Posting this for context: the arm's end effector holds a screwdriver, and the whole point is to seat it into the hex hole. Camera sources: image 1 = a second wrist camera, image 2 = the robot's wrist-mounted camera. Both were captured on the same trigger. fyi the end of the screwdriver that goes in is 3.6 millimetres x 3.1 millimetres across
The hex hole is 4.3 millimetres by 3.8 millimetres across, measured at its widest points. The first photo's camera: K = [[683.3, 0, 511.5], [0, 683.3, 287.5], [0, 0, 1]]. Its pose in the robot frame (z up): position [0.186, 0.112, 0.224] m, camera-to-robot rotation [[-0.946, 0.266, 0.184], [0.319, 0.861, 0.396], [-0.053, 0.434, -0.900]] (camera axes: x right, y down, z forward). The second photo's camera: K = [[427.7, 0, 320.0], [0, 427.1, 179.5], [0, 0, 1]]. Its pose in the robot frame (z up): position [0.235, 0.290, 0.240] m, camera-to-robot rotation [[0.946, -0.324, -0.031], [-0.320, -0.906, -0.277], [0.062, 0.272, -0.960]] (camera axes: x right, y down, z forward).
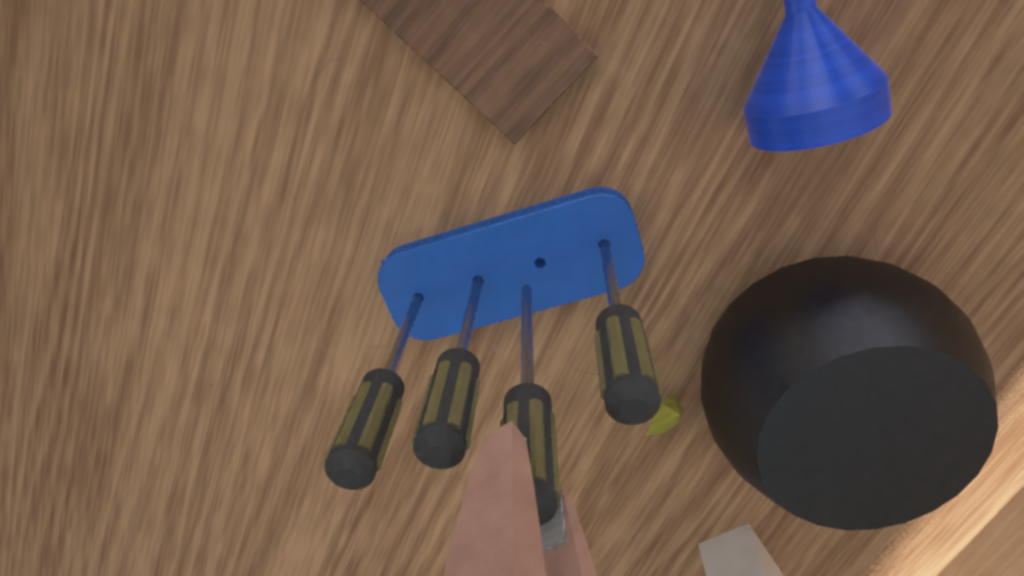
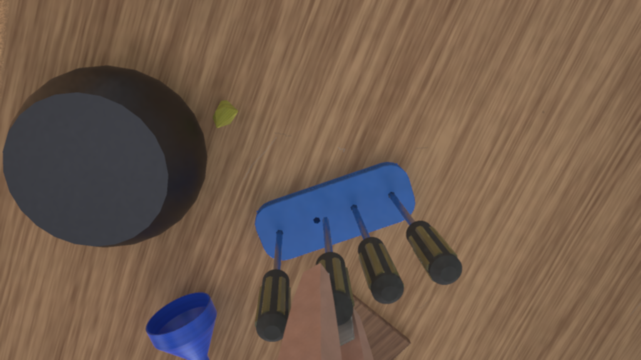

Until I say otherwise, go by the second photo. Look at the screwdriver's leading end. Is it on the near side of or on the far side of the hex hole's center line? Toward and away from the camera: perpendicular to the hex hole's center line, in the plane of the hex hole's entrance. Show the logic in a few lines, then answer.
The second photo: tip at (325, 219), hex hole at (316, 220)
The first photo: tip at (526, 288), hex hole at (540, 263)
Let g be the gap along the axis, d the offset away from the second photo's camera, and s the offset to the right in the second photo
s ≈ 5.0 mm
In the second photo it looks 0.3 mm out along the axis: 0.36 g + 0.93 d - 0.03 s = 0.3
In the first photo it looks 8.8 mm out along the axis: 0.4 g - 0.9 d + 0.17 s = 8.8
Solving: g = 11.2 mm, d = -3.9 mm
Answer: near side

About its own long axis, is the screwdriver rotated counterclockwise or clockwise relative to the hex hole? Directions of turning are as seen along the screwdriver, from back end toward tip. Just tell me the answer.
counterclockwise

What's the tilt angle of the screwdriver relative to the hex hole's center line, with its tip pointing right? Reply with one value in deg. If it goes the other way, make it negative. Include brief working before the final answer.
Tip at (325, 219)
50 mm back along its center line: (329, 255)
If it were straight, that would be at (333, 260)
The difference has a component of 3.6 px left
At about 2.28 px/mm, that's 3.6 / 2.28 = 1.6 mm
Its back end leans asin(1.6 / 50) = 2° that way, so its tip points right
Answer: 2

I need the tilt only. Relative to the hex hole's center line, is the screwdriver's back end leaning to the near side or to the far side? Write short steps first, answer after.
Tip at (325, 219)
50 mm back along its center line: (329, 255)
If it were straight, that would be at (333, 260)
The difference has a component of 5.7 px to the near side
At about 2.07 px/mm, that's 5.7 / 2.07 = 2.8 mm
Its back end leans asin(2.8 / 50) = 3° that way, so its tip points to the far side
Answer: near side

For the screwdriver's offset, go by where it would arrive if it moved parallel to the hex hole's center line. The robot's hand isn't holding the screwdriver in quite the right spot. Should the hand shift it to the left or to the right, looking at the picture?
It should shift it to the left.

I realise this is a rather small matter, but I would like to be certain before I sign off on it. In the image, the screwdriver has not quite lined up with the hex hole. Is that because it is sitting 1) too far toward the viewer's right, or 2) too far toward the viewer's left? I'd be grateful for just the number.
1
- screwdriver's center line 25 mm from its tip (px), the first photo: (526, 328)
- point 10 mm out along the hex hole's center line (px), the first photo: (539, 275)
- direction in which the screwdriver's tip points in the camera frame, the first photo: [0.01, -0.48, 0.88]
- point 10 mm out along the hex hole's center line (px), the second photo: (317, 226)
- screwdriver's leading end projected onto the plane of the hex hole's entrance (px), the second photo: (324, 212)
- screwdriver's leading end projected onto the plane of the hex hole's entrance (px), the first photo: (527, 275)
